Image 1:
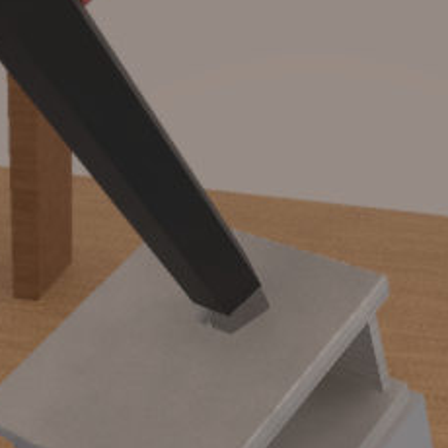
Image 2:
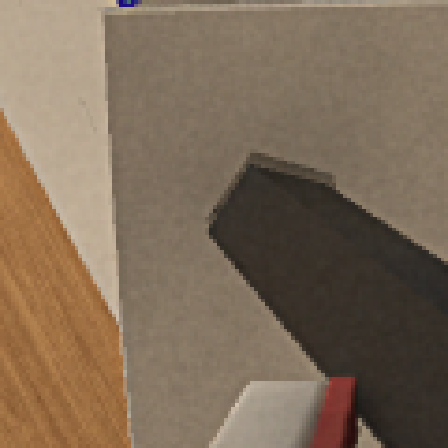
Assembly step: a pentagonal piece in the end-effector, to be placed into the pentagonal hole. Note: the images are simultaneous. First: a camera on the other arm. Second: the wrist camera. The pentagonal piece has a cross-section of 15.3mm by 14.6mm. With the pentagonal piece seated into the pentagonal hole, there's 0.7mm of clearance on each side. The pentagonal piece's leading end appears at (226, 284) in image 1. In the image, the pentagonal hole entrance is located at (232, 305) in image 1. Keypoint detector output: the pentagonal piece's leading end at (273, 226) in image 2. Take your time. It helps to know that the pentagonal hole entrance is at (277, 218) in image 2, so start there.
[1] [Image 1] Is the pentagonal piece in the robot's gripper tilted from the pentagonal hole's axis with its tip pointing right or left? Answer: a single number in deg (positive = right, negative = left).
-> 10

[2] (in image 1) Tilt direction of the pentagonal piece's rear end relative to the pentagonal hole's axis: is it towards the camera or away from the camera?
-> Towards
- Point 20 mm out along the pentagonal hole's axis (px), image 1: (206, 233)
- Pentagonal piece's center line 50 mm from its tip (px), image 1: (114, 129)
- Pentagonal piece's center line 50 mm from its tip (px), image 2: (379, 324)
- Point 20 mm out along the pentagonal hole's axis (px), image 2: (262, 260)
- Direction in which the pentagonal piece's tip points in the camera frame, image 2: [-0.34, -0.23, 0.91]
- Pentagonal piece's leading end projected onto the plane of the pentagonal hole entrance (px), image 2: (277, 214)
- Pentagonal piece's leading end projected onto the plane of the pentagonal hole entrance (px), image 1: (234, 305)
